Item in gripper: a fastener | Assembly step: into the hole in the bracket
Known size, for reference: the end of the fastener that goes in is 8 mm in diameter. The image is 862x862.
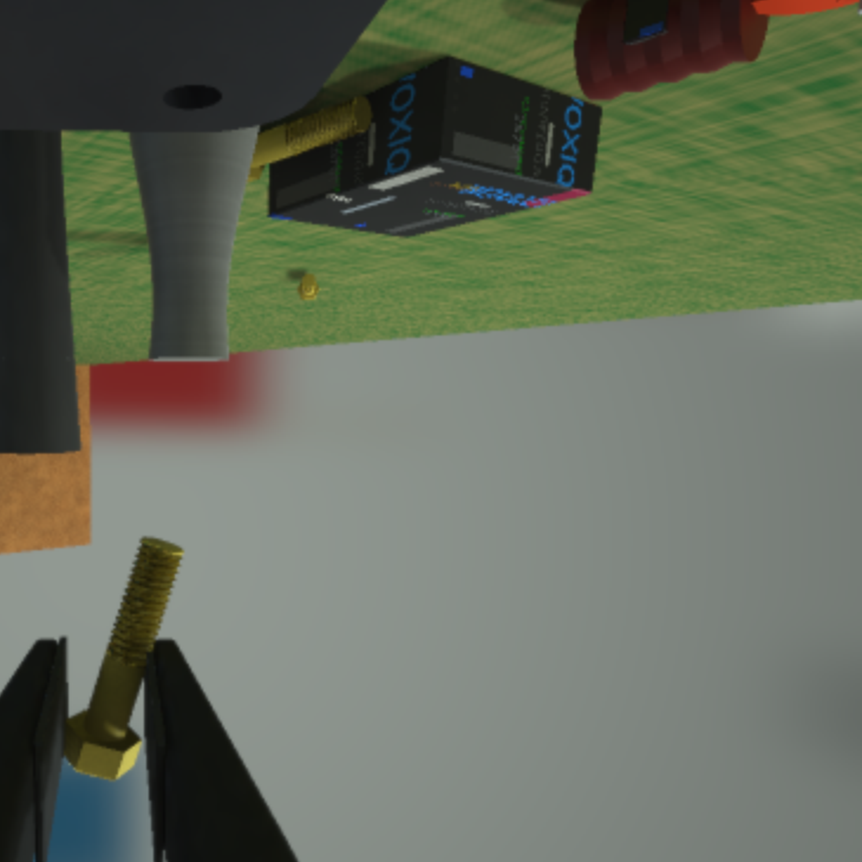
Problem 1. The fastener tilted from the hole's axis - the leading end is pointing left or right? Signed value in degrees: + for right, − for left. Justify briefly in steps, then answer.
Leading end at (162, 543)
30 mm back along its center line: (112, 702)
If it were straight, that would be at (160, 709)
The difference has a component of 48.1 px left
At about 5.63 px/mm, that's 48.1 / 5.63 = 8.5 mm
Its tail end leans asin(8.5 / 30) = 16° that way, so its leading end points right
Final answer: 16
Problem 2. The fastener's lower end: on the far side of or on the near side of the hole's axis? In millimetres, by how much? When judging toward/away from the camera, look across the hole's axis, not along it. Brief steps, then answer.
Leading end at (162, 543), hole at (192, 97)
Gap along the axis ≈ 65.2 mm
Pushed straight in, it lands at (168, 118)
Its miss has a component of 20.5 px to the far side
Scale that way ≈ 2.76 px/mm
Offset = 20.5 / 2.76 = 7.4 mm
Final answer: Far side, 7.4 mm
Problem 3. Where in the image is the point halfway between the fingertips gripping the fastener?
(105, 680)
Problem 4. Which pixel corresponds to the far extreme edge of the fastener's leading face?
(163, 539)
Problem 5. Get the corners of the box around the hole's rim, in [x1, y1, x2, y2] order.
[162, 84, 222, 109]
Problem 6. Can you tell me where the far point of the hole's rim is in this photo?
(191, 109)
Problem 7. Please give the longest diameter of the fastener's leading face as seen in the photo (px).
45 px
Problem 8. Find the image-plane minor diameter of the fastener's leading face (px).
8 px
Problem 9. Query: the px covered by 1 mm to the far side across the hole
3.0
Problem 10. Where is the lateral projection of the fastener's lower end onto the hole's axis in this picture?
(183, 554)
